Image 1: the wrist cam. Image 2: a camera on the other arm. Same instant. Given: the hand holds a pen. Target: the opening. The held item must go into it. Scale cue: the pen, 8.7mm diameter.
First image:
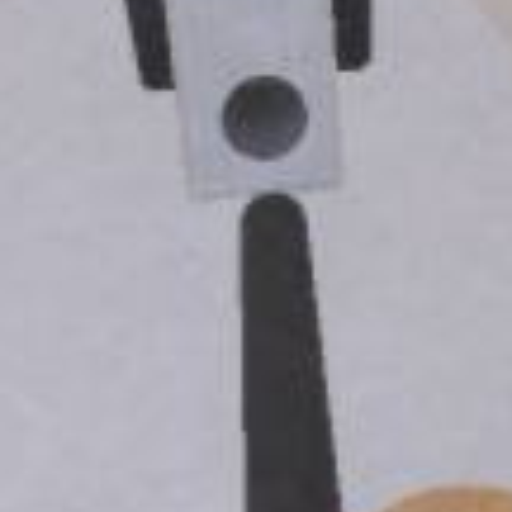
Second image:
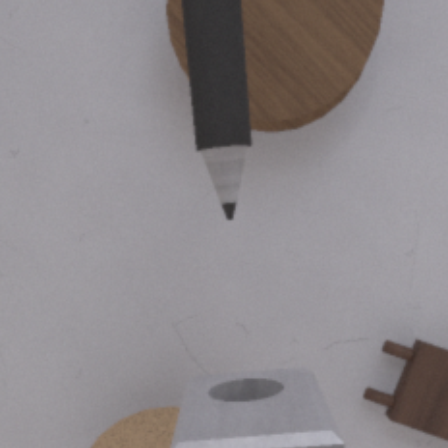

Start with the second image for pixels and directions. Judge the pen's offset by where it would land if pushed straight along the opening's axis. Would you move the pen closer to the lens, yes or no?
Yes
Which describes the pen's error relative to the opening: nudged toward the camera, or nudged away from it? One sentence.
It's nudged away from the camera.
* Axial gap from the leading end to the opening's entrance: 28.1 mm
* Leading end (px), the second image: (230, 220)
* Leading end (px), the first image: (270, 194)
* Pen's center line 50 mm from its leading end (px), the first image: (282, 360)
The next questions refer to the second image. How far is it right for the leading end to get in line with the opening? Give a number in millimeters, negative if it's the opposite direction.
0.2
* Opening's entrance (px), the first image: (264, 118)
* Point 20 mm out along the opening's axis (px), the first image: (267, 163)
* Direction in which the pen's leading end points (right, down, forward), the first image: [0.03, -0.51, 0.86]
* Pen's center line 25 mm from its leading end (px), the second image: (215, 47)
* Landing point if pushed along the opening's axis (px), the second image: (244, 386)
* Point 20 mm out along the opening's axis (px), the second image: (235, 271)
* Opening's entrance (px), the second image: (245, 389)
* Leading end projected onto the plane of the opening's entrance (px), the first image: (266, 128)
